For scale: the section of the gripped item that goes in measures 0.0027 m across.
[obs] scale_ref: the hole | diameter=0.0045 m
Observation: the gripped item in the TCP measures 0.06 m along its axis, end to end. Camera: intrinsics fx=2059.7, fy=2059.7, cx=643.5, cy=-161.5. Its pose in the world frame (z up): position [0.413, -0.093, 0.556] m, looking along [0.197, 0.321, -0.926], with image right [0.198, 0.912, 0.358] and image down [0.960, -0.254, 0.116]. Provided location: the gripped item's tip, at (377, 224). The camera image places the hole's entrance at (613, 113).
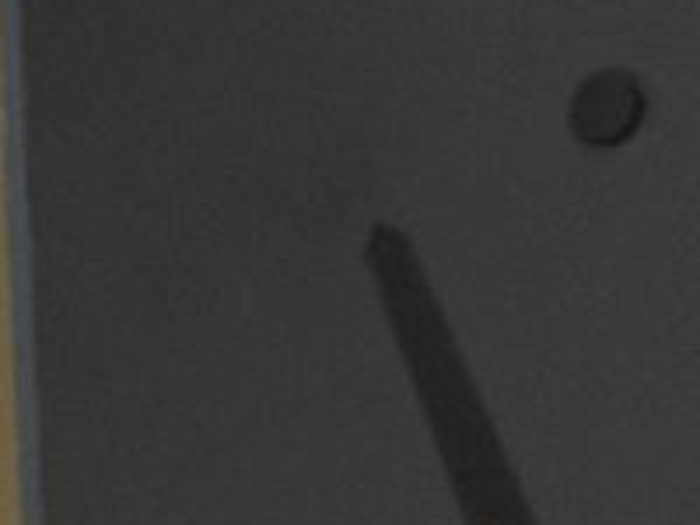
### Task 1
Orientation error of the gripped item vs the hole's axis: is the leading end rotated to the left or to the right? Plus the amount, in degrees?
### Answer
5° right

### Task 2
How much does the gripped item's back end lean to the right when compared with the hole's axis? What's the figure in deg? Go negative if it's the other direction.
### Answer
-5

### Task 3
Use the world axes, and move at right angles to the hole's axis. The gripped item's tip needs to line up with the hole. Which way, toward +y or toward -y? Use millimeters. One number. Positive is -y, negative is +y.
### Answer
-15.1

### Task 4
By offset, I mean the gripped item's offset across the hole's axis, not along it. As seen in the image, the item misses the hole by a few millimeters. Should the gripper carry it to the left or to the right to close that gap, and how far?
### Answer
To the right, 14.4 mm

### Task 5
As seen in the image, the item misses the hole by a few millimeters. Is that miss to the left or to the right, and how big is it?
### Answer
To the left, 14.4 mm

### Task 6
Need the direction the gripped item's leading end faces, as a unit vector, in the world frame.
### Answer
[-0.07, 0.10, -0.99]

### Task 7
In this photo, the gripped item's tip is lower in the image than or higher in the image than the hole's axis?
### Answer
lower

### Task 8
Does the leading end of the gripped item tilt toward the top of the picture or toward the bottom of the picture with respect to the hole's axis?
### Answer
up

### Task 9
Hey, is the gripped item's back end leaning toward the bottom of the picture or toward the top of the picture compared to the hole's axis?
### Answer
down

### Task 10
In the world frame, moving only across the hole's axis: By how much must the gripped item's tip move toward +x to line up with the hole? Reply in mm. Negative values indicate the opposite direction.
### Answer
-1.5

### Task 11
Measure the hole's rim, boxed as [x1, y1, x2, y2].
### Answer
[576, 75, 648, 151]

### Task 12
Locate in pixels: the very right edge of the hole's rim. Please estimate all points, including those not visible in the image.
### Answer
(649, 109)

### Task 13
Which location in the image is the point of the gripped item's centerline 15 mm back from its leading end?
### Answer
(426, 341)

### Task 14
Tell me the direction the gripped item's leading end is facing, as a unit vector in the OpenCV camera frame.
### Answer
[-0.28, -0.21, 0.94]

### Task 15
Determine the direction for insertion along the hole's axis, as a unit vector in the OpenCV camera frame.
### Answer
[-0.36, -0.12, 0.93]

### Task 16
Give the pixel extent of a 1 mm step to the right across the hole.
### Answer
16.2

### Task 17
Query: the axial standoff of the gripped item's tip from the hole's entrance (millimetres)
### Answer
1.3

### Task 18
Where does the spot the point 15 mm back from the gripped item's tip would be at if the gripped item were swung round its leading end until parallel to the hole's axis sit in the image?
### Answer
(450, 313)

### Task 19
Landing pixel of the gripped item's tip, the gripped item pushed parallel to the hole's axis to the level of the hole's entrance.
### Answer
(371, 217)

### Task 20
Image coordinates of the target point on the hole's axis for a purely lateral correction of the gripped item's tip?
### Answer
(620, 118)
